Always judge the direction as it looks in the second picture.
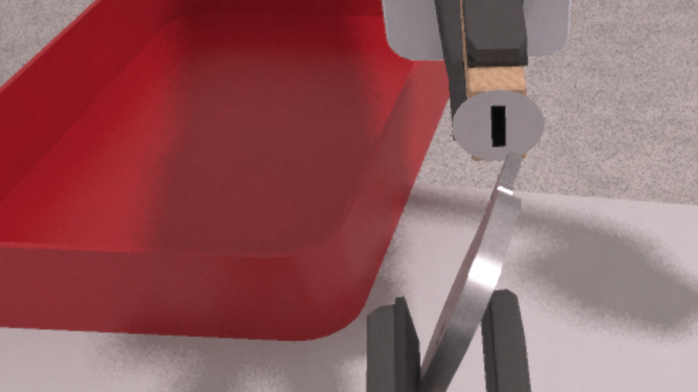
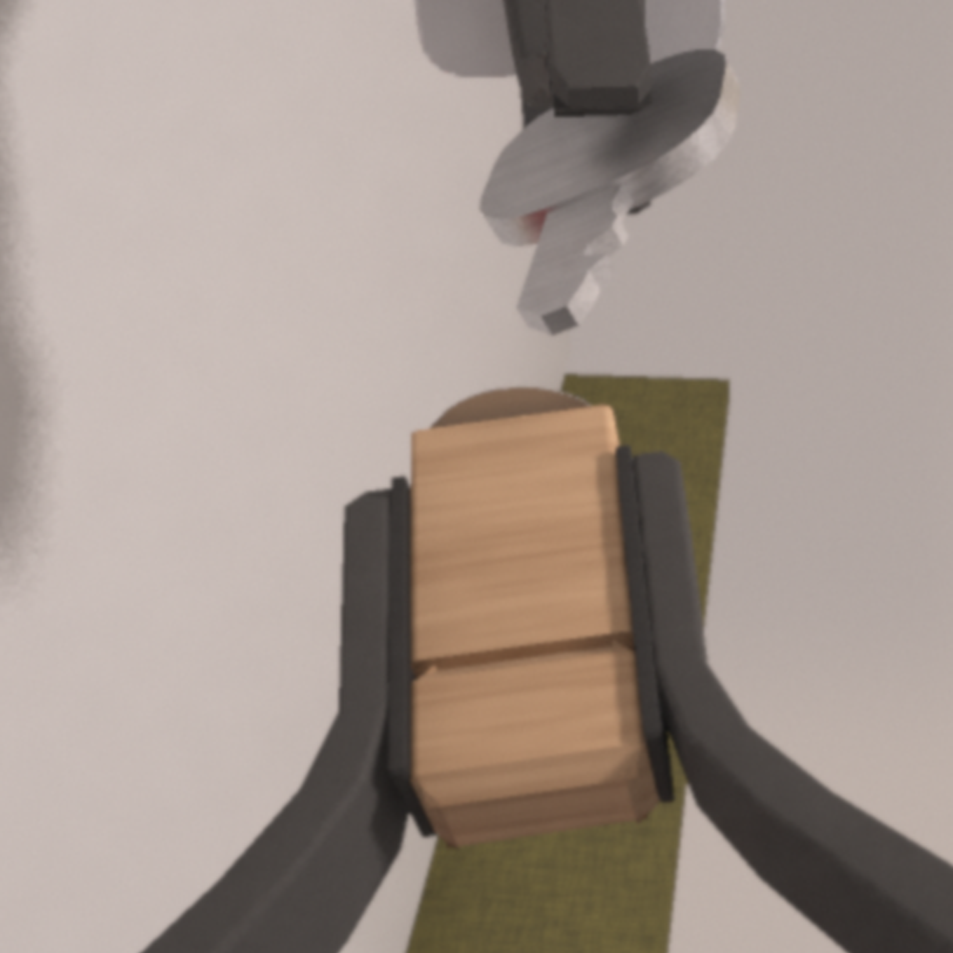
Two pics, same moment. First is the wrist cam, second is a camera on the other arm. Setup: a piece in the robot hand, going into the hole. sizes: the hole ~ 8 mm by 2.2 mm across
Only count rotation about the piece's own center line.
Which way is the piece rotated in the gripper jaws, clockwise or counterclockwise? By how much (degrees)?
29 deg counterclockwise

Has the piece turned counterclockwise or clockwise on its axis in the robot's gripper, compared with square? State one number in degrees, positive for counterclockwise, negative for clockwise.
29
